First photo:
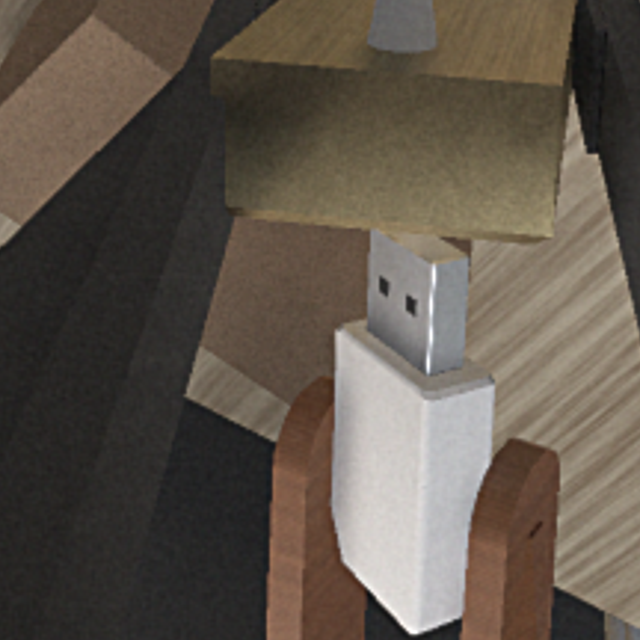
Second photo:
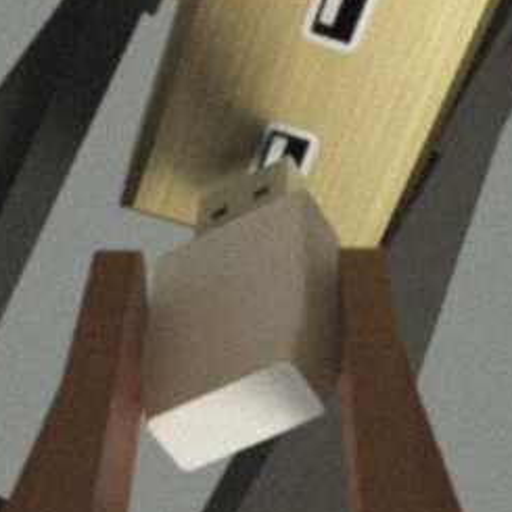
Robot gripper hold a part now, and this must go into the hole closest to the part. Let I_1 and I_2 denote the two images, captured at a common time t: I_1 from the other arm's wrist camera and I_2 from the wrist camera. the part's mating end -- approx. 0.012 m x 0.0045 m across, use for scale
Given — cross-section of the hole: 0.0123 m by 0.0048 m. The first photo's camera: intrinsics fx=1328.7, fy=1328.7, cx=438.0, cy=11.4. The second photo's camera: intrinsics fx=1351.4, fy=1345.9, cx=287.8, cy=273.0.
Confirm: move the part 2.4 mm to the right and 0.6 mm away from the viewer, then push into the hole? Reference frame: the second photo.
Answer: Not yet. Turn the part 41° anticlockwise, as seen from its tail end. Then make that move, and slide it straight in.
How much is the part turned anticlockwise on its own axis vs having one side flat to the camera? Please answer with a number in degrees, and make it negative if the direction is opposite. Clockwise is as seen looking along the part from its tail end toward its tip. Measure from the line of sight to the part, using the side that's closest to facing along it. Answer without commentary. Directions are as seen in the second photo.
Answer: 35
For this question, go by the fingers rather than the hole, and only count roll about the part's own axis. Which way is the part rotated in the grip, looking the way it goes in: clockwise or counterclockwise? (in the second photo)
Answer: counterclockwise
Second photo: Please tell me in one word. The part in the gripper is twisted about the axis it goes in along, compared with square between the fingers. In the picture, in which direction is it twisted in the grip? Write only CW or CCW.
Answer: CCW
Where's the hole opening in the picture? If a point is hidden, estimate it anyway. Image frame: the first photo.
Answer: [396, 196]
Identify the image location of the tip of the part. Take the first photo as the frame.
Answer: [418, 238]
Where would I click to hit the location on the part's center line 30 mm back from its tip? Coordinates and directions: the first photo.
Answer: [406, 508]
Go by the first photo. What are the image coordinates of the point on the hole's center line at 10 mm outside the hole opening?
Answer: [392, 289]
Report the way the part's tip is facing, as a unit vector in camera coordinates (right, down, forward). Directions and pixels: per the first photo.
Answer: [0.05, -0.98, -0.20]
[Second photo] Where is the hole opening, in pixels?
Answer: [275, 178]
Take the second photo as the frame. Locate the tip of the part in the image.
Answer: [253, 191]
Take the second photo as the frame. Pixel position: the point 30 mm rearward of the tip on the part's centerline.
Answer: [240, 354]
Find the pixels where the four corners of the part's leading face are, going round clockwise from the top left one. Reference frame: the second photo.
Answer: [197, 198], [289, 153], [309, 183], [218, 227]
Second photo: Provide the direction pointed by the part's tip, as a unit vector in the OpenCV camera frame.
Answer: [0.02, -0.57, 0.82]
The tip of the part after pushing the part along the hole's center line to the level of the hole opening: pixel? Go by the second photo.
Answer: [254, 173]
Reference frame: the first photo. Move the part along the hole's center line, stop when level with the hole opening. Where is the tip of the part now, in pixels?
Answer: [420, 199]
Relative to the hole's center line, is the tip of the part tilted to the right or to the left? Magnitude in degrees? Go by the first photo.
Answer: 0°
